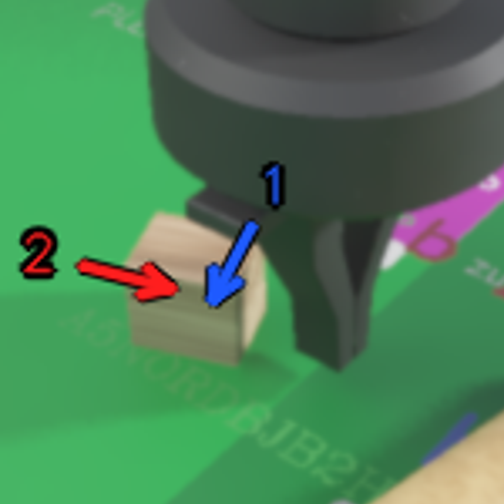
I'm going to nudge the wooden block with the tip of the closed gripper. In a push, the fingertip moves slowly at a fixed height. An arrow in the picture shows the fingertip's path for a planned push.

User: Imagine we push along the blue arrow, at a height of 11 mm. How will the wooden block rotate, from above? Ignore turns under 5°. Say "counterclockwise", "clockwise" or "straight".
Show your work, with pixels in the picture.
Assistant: The push goes from (252, 226) to (213, 299).
In the picture, it goes mostly down.
The center of mass is at (197, 289). Projected to the push's height, it's at (197, 297).
The push's line passes right of the center of mass.
Pushing down, right of the center of mass, turns it clockwise.
Answer: clockwise
